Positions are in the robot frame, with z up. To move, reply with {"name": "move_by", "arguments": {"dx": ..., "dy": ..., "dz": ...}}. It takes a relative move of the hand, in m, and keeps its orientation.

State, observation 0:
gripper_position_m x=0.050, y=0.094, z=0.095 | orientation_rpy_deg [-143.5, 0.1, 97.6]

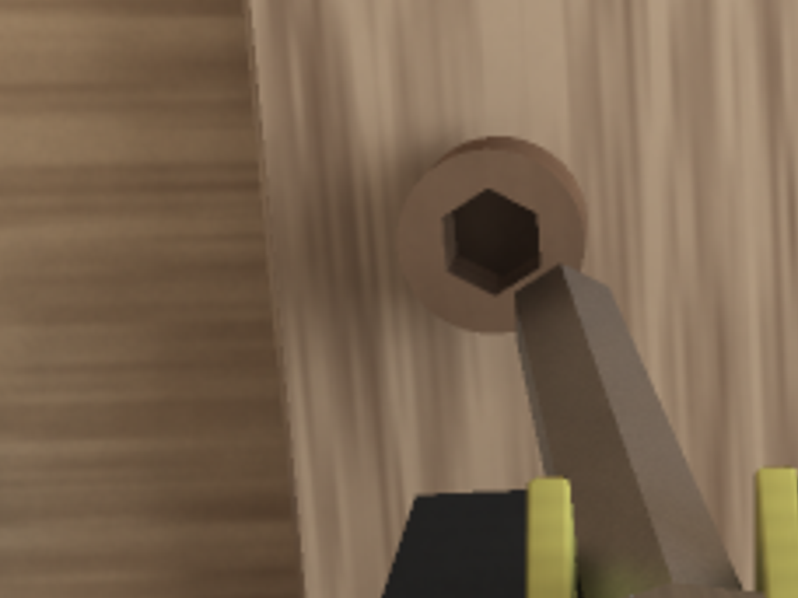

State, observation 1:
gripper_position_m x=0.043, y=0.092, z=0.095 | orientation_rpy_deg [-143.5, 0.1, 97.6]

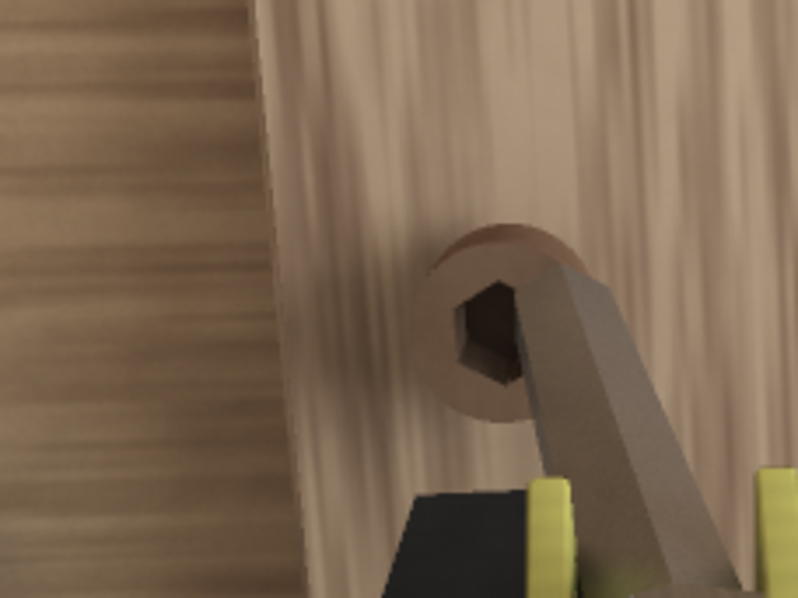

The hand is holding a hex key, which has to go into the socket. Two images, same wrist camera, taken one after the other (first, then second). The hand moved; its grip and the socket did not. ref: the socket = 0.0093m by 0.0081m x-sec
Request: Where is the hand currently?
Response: x=0.043, y=0.092, z=0.095
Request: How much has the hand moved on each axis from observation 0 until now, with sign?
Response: x=-0.007, y=-0.002, z=0.000
